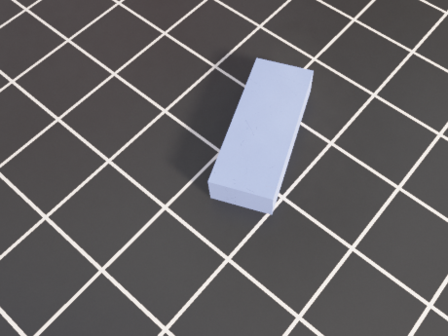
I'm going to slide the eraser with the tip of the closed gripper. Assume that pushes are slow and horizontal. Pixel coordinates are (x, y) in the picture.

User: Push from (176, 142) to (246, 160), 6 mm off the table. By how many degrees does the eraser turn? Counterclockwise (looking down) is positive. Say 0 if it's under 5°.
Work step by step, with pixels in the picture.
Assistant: In the picture, it goes mostly right.
The center of mass is at (263, 132).
The push's line passes below the center of mass.
Pushing right, below the center of mass, turns it counterclockwise.
Answer: 22
